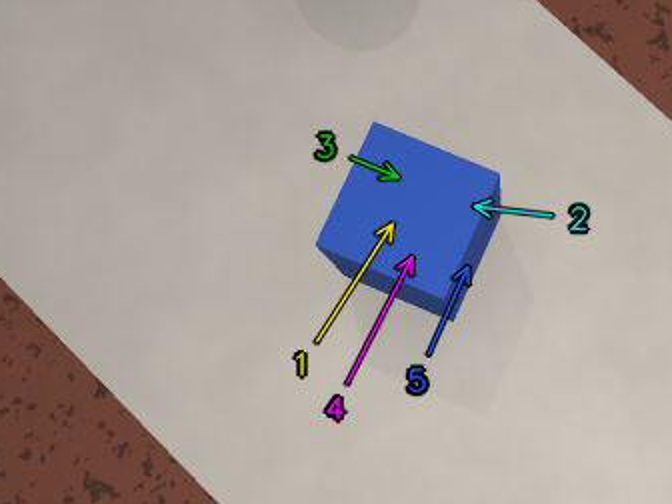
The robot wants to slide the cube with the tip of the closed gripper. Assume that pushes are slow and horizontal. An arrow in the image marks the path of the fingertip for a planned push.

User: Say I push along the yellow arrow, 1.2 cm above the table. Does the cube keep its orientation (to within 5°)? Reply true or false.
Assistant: false
